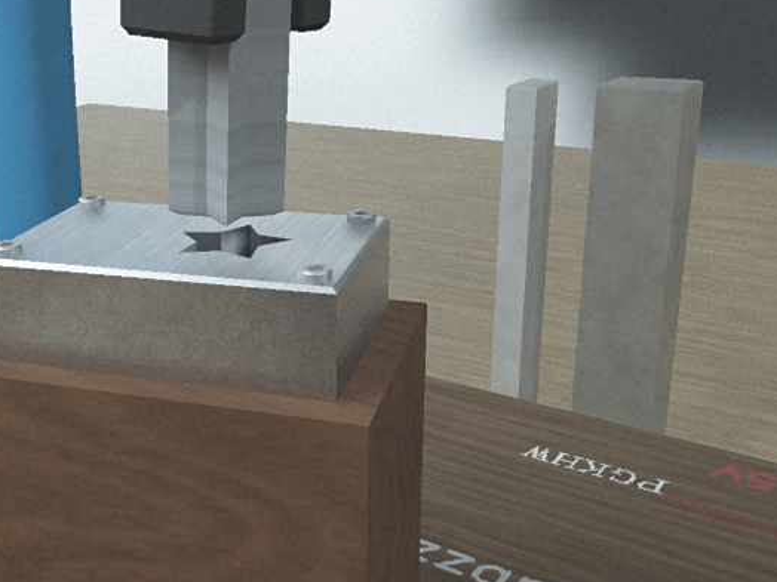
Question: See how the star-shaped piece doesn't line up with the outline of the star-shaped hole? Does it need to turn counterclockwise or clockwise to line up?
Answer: counterclockwise
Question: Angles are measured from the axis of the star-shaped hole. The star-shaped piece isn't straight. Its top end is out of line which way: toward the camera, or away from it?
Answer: toward
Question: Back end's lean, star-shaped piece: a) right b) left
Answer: a
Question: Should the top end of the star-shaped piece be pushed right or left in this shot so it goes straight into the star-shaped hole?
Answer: Left.
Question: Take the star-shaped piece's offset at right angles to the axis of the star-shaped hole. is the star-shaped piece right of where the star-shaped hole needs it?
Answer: no
